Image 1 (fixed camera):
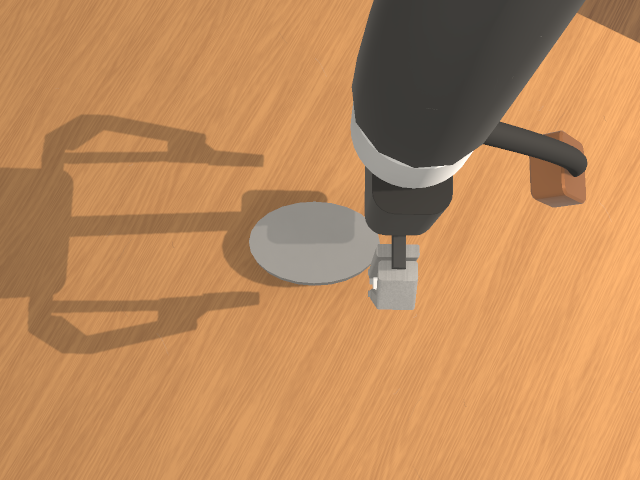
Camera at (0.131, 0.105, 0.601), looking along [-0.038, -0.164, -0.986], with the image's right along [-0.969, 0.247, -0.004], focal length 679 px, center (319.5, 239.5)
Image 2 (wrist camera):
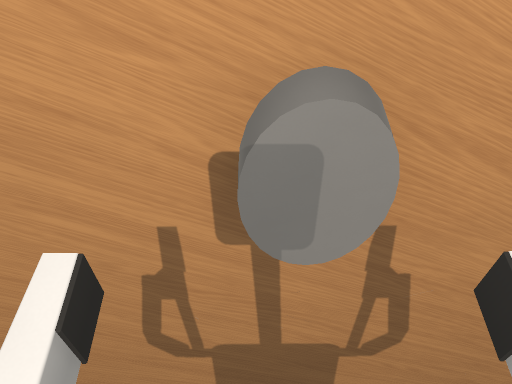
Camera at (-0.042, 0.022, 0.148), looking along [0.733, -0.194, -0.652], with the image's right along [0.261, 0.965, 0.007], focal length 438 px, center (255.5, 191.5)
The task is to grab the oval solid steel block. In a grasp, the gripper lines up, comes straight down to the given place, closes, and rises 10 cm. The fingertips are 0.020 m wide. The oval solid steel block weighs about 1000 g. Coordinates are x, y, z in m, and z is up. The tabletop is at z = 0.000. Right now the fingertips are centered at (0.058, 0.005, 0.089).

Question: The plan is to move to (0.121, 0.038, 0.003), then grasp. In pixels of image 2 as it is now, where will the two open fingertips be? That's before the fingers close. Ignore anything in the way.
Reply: (267, 170) and (481, 169)

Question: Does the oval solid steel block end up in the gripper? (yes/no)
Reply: no

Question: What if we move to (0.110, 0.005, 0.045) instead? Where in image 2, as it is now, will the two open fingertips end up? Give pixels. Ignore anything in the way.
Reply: (185, 240) and (434, 239)

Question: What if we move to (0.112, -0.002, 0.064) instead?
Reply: (167, 288) and (428, 286)

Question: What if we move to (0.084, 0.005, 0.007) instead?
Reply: (172, 133) and (411, 133)

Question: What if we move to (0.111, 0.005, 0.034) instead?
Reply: (189, 221) and (427, 220)

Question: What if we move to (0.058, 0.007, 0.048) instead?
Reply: (130, 159) and (448, 158)
